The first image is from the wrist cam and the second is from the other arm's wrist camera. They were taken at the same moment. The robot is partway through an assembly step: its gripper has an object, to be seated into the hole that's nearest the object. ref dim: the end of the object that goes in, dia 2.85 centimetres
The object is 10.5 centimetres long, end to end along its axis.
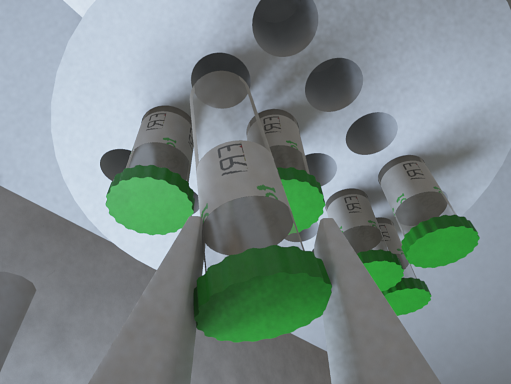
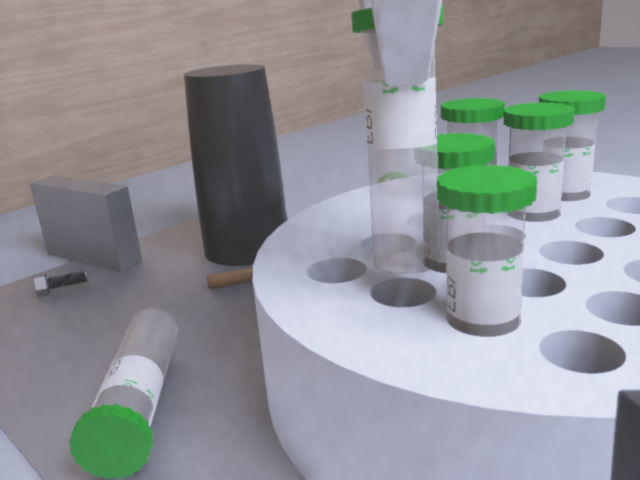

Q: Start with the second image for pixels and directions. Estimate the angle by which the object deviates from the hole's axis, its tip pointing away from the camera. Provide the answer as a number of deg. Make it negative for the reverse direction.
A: -8

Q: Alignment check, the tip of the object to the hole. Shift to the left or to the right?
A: Left
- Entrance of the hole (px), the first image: (221, 82)
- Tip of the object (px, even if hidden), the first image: (220, 99)
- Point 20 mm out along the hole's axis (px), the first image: (219, 103)
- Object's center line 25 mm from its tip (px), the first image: (227, 129)
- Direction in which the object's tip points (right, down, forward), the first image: [-0.18, -0.70, 0.69]
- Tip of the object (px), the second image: (406, 264)
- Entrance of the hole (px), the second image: (403, 291)
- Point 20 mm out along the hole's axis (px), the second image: (401, 250)
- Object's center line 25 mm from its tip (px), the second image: (404, 208)
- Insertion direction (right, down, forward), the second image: [0.08, 0.92, 0.37]
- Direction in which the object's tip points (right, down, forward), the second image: [0.07, 0.97, 0.25]
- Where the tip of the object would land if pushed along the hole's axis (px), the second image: (407, 291)
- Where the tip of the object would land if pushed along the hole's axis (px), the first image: (221, 86)

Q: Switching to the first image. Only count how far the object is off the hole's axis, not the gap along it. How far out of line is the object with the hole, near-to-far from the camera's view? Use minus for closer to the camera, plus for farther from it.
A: +1.9 mm

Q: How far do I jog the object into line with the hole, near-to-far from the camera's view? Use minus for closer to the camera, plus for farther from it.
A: -1.9 mm
